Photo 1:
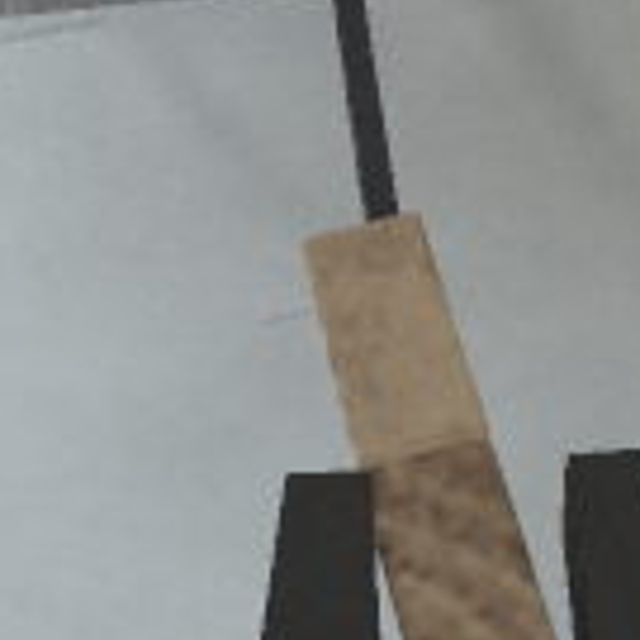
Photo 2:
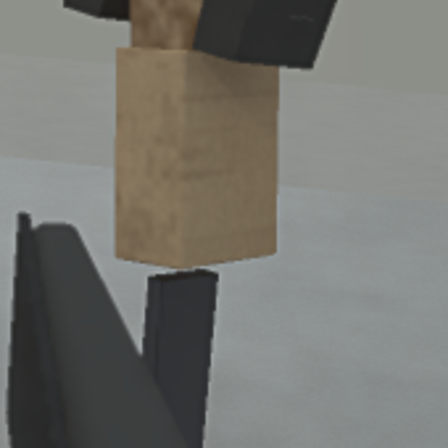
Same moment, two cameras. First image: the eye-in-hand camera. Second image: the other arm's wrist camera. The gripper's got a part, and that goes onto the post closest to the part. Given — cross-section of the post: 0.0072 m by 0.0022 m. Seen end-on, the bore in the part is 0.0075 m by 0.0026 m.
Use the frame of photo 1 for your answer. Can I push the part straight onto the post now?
No. Tilt the part's tail end 6.3 degrees left, pivoting on its leading end. Twist it 4.8 degrees clockwise, as seen from its tail end. Shift the part 1.4 mm right. Then push it straight on.

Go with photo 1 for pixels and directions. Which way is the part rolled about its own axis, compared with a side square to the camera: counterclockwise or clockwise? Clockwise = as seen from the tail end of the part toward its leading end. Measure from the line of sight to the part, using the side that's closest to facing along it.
clockwise

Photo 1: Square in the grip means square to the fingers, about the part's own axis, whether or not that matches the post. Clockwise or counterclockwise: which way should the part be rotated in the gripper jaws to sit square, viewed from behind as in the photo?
Clockwise

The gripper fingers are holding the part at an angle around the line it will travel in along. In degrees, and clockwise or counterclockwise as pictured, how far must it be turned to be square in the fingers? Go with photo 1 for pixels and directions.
4.8 degrees, clockwise
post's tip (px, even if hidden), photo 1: (387, 261)
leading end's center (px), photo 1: (371, 284)
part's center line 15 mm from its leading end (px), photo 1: (420, 449)
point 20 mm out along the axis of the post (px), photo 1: (421, 487)
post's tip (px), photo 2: (183, 275)
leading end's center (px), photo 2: (195, 257)
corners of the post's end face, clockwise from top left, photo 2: (146, 276), (203, 268), (220, 274), (162, 282)
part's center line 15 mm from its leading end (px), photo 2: (197, 92)
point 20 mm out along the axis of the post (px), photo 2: (202, 59)
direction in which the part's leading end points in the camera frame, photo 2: [0.00, 1.00, 0.08]
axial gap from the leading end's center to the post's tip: 2.1 mm
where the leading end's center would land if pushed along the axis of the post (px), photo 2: (193, 278)
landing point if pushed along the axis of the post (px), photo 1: (368, 263)

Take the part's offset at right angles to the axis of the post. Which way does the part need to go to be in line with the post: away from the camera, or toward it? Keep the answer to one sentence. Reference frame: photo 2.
It needs to go away from the camera.
